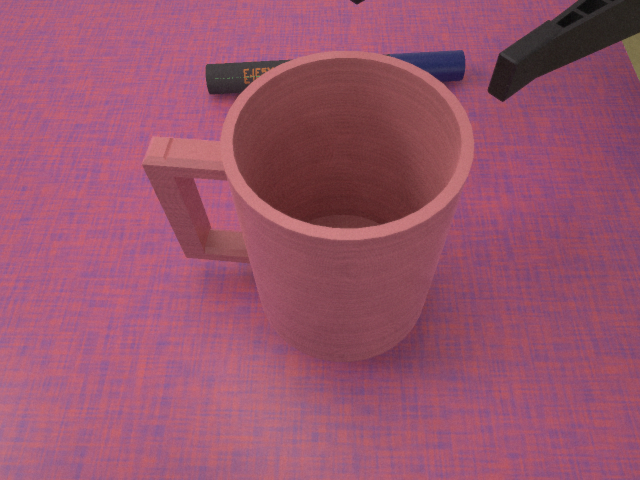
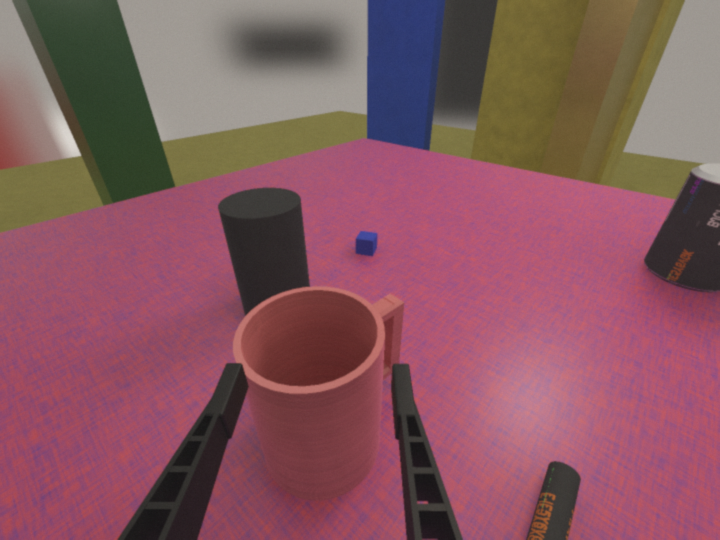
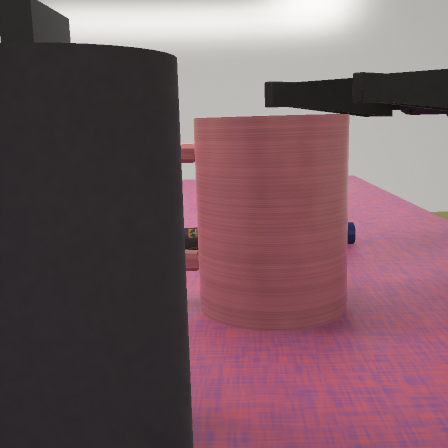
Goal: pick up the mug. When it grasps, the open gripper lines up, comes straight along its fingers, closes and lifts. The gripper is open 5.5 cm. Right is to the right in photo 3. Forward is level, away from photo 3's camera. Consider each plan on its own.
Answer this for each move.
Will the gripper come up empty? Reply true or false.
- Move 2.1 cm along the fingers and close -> true
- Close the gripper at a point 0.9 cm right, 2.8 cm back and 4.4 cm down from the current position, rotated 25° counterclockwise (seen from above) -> true
